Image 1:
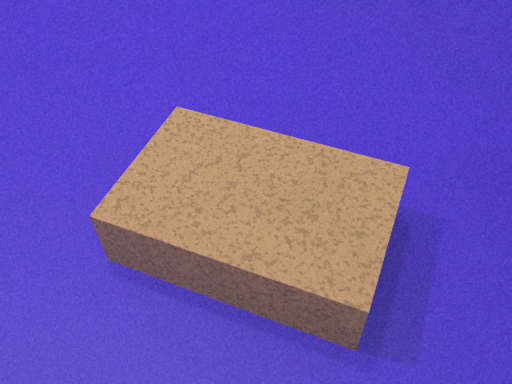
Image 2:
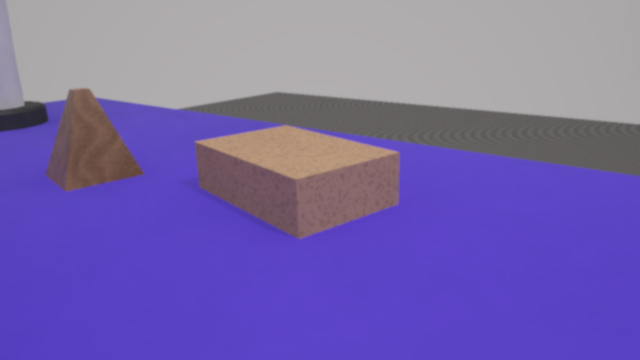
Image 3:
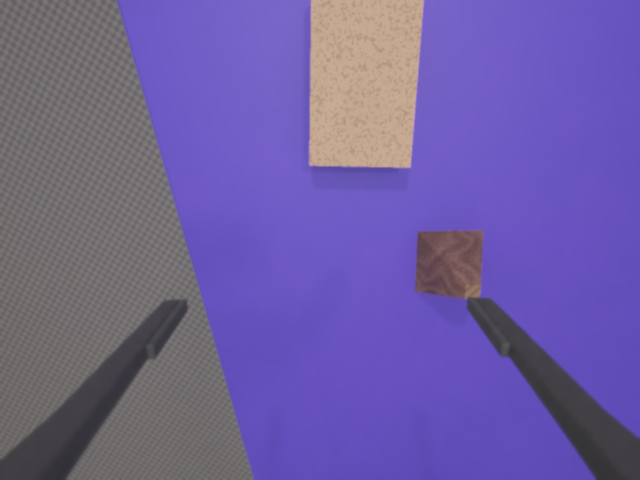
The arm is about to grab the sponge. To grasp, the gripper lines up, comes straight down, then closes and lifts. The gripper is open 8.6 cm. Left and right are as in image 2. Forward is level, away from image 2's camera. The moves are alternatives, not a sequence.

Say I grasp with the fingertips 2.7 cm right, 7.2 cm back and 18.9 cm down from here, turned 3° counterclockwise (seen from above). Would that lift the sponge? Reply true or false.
true

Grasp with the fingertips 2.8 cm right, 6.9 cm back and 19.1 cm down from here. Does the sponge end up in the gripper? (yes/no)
yes

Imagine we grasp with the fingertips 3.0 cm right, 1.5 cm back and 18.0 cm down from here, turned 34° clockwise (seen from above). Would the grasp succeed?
No.

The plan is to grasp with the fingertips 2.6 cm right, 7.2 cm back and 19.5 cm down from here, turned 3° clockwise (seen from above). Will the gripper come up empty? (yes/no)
no

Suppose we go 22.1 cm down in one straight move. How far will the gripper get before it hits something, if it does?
About 20.7 cm

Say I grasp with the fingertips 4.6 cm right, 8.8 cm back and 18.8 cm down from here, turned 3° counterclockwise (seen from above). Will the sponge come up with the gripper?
Yes.

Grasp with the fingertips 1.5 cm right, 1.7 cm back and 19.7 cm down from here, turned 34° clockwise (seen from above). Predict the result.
It slips out as the fingers close.

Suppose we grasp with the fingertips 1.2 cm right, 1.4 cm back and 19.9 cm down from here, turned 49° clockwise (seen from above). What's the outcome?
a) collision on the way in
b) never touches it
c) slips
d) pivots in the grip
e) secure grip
c

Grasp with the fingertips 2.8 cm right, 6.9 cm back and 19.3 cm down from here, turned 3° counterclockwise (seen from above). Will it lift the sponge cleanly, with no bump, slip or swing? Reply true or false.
true

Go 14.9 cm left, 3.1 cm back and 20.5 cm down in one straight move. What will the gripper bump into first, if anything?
The wooden pyramid

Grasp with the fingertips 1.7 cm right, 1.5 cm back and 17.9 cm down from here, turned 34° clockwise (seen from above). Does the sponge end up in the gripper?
No

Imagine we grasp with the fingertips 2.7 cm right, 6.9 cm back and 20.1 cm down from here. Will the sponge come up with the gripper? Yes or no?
Yes
